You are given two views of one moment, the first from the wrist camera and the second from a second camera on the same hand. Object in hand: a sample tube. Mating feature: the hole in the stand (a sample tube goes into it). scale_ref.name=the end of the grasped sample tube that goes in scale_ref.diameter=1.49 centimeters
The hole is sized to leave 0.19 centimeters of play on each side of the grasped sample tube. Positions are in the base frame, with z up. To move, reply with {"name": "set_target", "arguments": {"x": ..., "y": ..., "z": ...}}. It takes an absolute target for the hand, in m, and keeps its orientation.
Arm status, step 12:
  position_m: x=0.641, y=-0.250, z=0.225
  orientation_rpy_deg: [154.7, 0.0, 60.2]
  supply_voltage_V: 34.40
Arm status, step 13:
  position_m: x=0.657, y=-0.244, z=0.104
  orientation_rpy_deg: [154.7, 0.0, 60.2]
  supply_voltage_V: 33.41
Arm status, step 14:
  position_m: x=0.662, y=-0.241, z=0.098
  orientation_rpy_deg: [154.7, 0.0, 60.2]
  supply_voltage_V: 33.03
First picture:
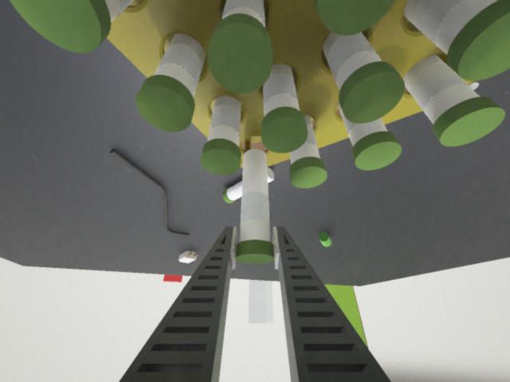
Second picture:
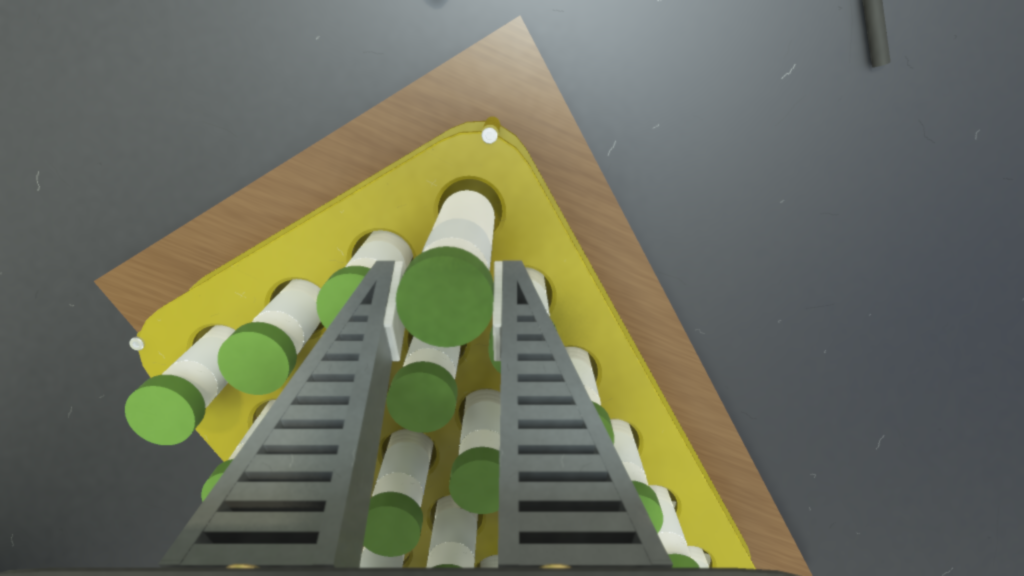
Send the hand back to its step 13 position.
{"name": "set_target", "arguments": {"x": 0.657, "y": -0.244, "z": 0.104}}

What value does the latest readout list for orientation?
[154.7, 0.0, 60.2]

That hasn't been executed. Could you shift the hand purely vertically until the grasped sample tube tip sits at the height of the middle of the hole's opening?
{"name": "set_target", "arguments": {"x": 0.662, "y": -0.241, "z": 0.091}}
